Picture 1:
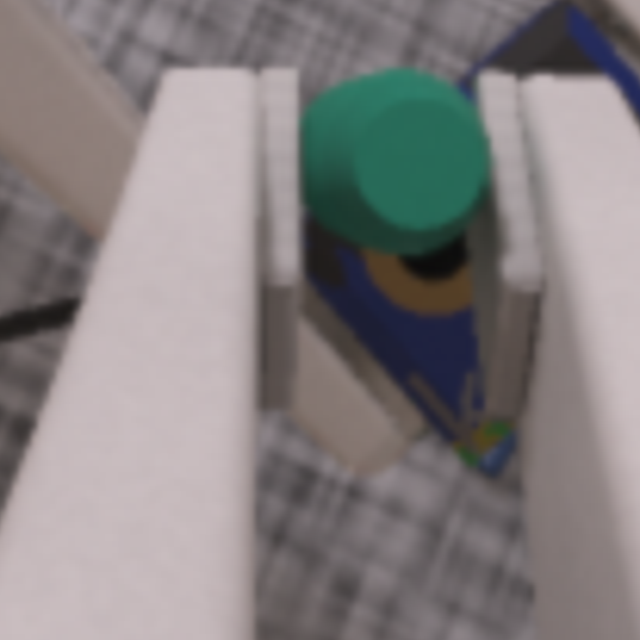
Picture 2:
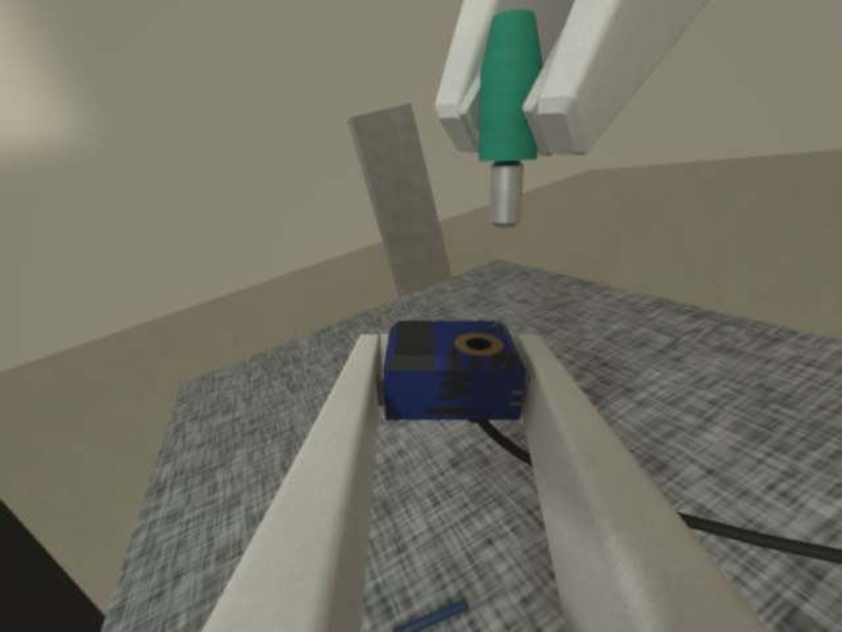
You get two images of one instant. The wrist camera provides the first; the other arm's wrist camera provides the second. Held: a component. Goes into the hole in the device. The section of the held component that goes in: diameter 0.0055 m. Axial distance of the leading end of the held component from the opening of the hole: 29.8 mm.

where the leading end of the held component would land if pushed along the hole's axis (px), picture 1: [332, 156]
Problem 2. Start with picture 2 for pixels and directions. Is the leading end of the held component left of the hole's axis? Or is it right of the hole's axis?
right
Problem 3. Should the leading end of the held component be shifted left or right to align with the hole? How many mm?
left, 3.4 mm
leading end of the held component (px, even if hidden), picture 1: [351, 157]
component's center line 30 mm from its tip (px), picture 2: [513, 27]
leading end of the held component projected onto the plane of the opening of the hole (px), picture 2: [492, 367]
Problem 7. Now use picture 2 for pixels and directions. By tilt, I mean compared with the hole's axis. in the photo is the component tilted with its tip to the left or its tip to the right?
right
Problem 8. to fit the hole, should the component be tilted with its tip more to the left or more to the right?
left
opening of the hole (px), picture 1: [433, 243]
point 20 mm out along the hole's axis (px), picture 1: [460, 257]
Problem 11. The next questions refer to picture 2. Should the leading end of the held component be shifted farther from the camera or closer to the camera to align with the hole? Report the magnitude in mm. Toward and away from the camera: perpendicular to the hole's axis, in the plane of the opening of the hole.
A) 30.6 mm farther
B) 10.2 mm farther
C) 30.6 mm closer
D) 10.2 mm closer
B
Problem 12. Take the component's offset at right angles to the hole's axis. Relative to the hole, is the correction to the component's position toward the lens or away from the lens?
Away from the lens
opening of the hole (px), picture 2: [478, 343]
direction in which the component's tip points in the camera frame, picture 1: [-0.05, 0.09, 1.00]
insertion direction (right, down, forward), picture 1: [0.01, 0.09, 1.00]
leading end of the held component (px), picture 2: [504, 225]
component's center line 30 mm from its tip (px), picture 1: [415, 162]
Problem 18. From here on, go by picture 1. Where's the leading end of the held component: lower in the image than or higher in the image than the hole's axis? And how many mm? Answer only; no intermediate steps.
higher, 7.0 mm
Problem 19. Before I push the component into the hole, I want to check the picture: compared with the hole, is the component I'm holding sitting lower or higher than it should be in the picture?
higher
